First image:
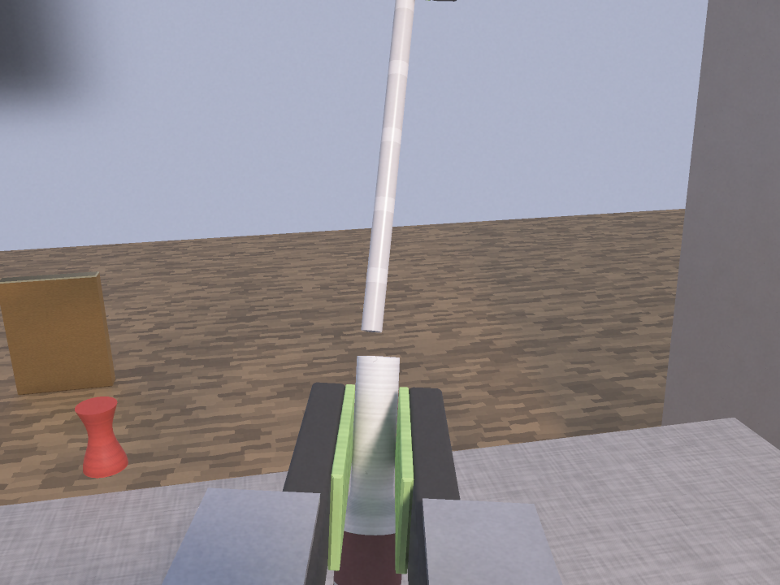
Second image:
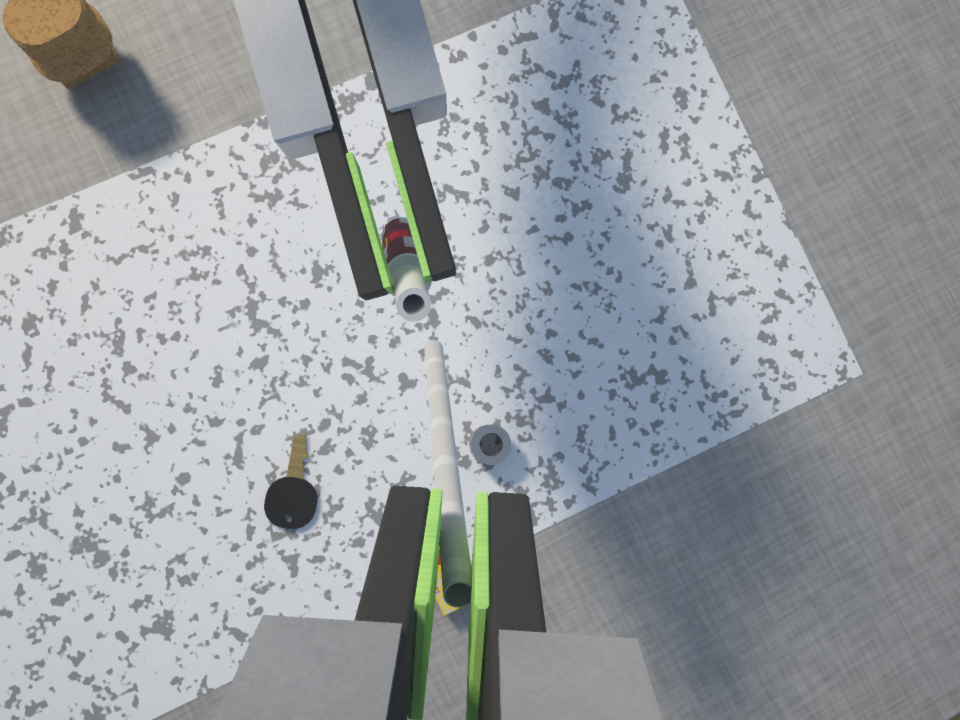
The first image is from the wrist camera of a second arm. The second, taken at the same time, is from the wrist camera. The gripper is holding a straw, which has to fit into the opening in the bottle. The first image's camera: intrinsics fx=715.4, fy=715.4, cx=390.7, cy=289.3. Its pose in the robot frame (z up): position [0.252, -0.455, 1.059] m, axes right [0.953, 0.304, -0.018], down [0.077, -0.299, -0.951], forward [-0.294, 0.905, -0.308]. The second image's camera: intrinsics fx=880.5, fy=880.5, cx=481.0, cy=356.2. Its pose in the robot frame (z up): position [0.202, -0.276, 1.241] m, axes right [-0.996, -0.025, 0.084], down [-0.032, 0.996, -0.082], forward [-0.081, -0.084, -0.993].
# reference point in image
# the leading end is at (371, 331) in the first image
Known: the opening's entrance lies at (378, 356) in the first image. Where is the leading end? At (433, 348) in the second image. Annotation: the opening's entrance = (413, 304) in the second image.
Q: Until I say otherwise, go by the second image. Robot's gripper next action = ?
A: Swing the straw's rear end 3° right and 4° closer to the camera, pivoting on its leading end. Shift the straw 2.9 mm left and 12.2 mm closer to the camera. Then push it straight in.
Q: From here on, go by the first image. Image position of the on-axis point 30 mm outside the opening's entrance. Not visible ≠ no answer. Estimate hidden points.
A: (384, 228)
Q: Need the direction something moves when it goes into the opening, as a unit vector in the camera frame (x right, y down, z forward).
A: [-0.05, 1.00, -0.07]
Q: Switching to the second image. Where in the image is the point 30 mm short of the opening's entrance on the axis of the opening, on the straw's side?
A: (419, 333)
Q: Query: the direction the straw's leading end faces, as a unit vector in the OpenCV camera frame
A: [-0.09, -0.38, 0.92]
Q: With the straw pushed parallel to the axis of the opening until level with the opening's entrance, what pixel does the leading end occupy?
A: (432, 342)
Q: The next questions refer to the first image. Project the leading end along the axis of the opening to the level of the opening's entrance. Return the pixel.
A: (370, 355)
